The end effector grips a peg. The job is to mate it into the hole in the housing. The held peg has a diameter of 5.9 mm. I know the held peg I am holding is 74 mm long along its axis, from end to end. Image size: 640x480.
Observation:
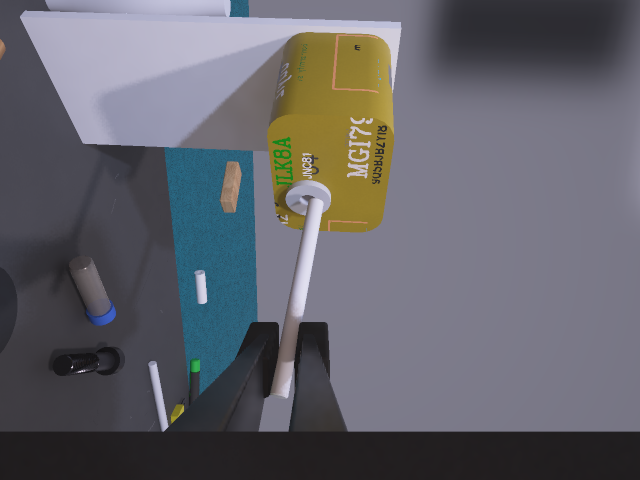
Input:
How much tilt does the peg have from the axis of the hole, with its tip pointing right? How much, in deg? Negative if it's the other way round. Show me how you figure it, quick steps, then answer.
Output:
Tip at [316, 201]
50 mm back along its center line: [292, 325]
If it were straight, that would be at [305, 316]
The difference has a component of 12.1 px left
At about 3.03 px/mm, that's 12.1 / 3.03 = 4.0 mm
Its rear end leans asin(4.0 / 50) = 5° that way, so its tip points right
Answer: 5
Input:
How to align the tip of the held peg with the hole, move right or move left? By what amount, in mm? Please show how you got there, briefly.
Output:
Tip at [316, 201], hole at [308, 201]
Gap along the axis ≈ 3.7 mm
Pushed straight in, it lands at [316, 194]
Its miss has a component of 8.1 px right
Scale that way ≈ 2.55 px/mm
Offset = 8.1 / 2.55 = 3.2 mm
Answer: 3.2 mm left
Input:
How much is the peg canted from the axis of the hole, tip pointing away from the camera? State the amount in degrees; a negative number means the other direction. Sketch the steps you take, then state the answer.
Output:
If it were straight, the peg would be seen about 48° from end-on
It's seen about 58° from end-on
Its rear end leans 58 - 48 = 10° away from the camera, so its tip points towards the camera
Answer: -10
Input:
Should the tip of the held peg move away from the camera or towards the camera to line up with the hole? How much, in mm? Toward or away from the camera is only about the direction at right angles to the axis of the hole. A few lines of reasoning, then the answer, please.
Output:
Tip at [316, 201], hole at [308, 201]
Gap along the axis ≈ 3.7 mm
Pushed straight in, it lands at [316, 194]
Its miss has a component of 7.2 px towards the camera
Scale that way ≈ 1.72 px/mm
Offset = 7.2 / 1.72 = 4.2 mm
Answer: 4.2 mm away
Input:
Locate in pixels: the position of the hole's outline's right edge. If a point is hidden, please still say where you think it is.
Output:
[316, 201]
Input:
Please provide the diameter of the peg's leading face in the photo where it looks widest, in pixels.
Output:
13
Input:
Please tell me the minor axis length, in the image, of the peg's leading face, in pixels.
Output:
7
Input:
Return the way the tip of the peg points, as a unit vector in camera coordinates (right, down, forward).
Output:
[0.16, -0.87, 0.47]
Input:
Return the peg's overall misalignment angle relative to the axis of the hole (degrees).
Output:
11
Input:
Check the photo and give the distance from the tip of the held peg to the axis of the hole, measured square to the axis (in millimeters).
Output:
5.3
